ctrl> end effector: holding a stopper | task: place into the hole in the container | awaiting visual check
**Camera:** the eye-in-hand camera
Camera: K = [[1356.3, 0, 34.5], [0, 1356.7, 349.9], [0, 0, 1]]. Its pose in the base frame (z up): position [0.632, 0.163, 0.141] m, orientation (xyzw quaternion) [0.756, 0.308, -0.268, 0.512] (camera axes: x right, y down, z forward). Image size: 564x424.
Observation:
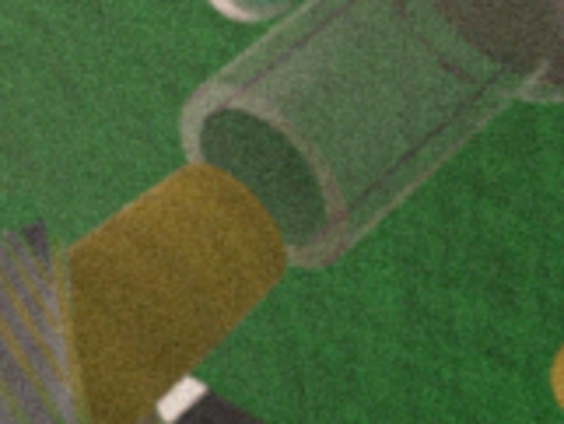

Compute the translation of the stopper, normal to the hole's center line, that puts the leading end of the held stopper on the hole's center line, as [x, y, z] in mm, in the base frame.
[-1.7, -3.2, 0.0]
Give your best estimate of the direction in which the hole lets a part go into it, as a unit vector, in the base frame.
[0.00, 0.00, -1.00]
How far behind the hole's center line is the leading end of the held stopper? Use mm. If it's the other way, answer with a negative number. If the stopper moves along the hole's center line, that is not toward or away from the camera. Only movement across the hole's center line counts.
-3.3
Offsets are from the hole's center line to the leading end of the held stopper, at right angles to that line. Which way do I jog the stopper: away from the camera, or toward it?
away
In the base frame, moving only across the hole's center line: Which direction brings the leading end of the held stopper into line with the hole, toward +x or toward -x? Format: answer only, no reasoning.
-x
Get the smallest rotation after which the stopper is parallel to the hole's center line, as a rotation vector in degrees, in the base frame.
[0, 0, 0]
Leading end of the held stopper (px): [228, 225]
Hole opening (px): [261, 178]
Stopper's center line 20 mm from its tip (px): [92, 342]
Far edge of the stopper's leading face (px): [202, 247]
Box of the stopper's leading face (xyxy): [174, 163, 285, 285]
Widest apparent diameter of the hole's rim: 166 px
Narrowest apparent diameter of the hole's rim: 88 px
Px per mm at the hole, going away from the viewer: 4.9
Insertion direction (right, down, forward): [0.72, -0.61, 0.33]
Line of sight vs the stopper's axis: 61°
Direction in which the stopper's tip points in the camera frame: [0.72, -0.61, 0.33]
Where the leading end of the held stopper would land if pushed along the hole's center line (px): [283, 178]
